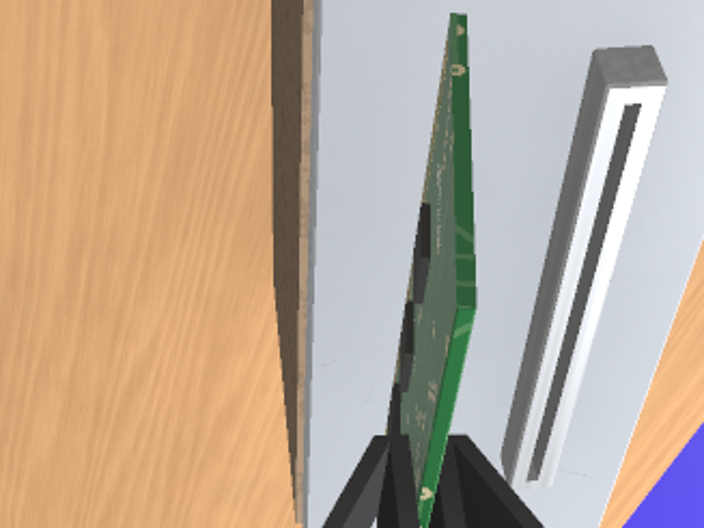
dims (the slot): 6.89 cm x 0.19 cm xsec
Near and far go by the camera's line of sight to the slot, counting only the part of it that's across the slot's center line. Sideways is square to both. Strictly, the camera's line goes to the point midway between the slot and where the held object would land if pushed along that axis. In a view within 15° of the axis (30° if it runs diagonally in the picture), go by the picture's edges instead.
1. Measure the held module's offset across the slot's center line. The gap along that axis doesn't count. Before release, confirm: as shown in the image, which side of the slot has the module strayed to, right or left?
Left
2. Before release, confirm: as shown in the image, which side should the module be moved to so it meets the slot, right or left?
Right
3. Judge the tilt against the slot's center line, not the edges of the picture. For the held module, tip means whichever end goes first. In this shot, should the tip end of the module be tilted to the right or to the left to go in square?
It should be tilted to the left.
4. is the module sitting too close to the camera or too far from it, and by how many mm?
too close to the camera, 22.8 mm
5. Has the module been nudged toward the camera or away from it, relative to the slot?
Toward it
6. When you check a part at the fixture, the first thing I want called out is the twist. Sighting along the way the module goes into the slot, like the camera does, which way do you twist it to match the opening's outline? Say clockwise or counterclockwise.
counterclockwise
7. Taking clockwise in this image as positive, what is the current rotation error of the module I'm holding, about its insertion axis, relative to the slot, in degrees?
+2°
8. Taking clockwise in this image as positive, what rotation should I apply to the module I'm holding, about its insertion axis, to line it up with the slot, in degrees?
-2°
